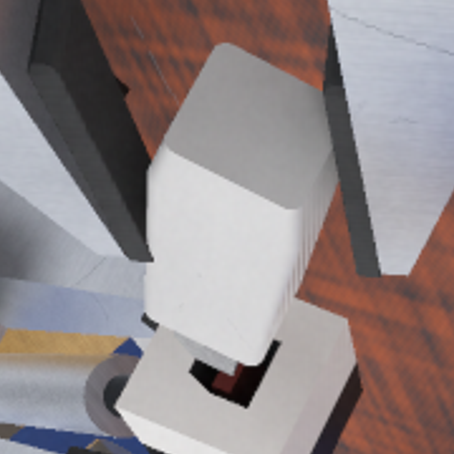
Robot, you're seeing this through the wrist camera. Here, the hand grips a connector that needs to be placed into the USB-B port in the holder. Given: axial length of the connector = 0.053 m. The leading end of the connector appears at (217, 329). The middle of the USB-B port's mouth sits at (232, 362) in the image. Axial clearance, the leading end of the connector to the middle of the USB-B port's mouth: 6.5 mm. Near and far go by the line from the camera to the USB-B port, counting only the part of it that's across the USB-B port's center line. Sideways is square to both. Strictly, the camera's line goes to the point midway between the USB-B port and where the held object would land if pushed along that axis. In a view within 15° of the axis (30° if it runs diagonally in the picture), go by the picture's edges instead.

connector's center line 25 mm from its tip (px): (232, 254)
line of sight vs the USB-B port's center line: 23°
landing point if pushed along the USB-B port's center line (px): (227, 351)
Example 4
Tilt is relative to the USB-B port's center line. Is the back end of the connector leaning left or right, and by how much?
Right, 9°
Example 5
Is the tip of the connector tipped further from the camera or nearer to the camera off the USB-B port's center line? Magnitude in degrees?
11° further
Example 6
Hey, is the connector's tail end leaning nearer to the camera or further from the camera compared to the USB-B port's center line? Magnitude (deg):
11° nearer
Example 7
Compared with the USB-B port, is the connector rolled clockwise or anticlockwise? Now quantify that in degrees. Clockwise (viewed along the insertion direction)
0°
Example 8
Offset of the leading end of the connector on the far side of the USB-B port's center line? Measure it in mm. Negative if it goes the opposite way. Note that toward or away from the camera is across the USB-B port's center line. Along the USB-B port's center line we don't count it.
1.4
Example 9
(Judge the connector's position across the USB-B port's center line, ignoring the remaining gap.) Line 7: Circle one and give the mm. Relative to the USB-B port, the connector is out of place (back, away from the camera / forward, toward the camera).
Back, away from the camera, 1.4 mm
